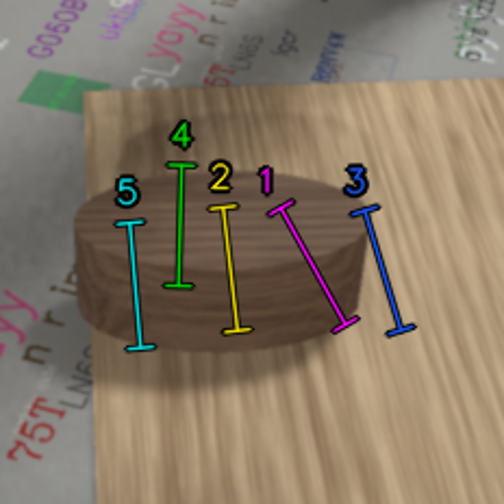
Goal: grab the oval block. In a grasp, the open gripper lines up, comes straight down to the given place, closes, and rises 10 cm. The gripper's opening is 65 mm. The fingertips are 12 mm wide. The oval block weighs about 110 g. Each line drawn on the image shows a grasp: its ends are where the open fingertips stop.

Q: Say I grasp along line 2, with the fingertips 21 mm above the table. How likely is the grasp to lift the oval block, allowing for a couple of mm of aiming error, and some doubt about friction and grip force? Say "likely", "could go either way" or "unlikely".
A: likely
